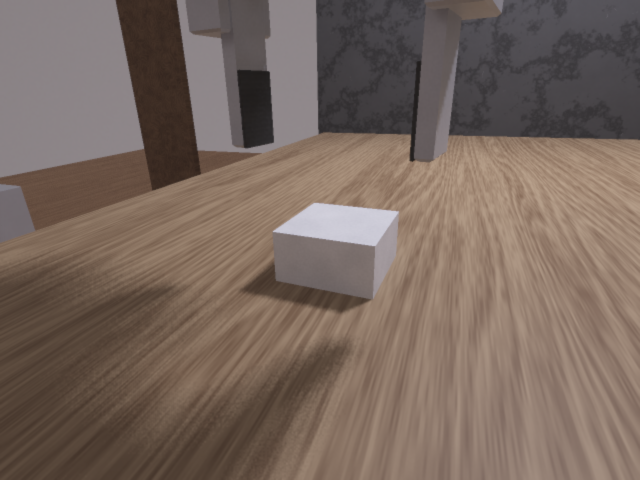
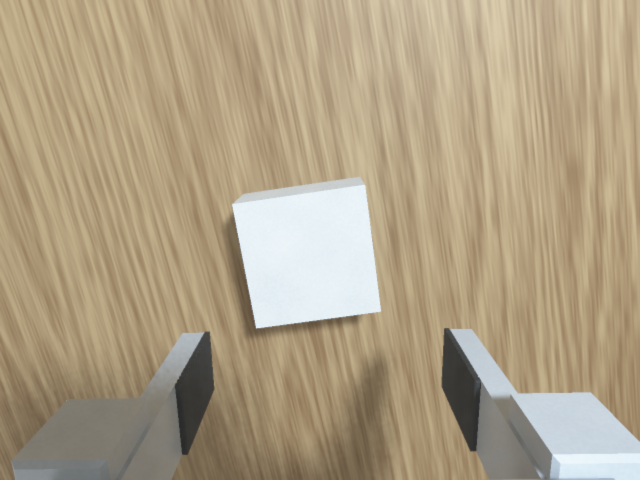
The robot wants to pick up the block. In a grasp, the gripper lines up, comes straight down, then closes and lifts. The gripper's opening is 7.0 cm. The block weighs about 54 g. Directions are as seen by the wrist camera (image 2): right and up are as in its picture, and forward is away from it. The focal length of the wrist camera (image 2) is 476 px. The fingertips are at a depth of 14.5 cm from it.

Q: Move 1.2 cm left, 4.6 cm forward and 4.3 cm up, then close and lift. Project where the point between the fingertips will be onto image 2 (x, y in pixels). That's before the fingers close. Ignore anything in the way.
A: [295, 223]

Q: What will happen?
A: It's held firmly, and lifts cleanly.

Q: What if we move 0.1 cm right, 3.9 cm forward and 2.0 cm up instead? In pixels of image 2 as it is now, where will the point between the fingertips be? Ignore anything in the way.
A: [328, 281]

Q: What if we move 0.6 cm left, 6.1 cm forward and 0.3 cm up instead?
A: [312, 316]

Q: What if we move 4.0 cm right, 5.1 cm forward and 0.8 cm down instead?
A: [421, 348]

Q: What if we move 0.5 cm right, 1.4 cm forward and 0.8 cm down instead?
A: [341, 373]

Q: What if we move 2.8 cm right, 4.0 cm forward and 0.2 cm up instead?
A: [398, 329]

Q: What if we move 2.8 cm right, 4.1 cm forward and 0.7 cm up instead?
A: [398, 315]

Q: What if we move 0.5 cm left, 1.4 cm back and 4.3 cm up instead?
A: [308, 214]
